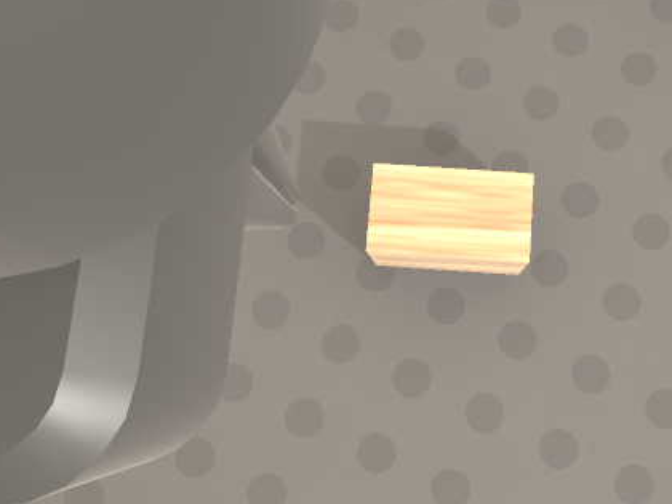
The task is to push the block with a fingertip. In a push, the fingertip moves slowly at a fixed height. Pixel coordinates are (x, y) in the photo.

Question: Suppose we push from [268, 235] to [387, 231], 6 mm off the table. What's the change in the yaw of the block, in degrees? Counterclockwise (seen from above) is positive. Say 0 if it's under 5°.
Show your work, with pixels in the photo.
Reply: In the photo, it goes mostly right.
The center of mass is at [450, 222]. Projected to the push's height, it's at [450, 227].
The push's line passes through the center of mass.
Pushing right, through the center of mass, slides it with almost no turn.
Answer: 0
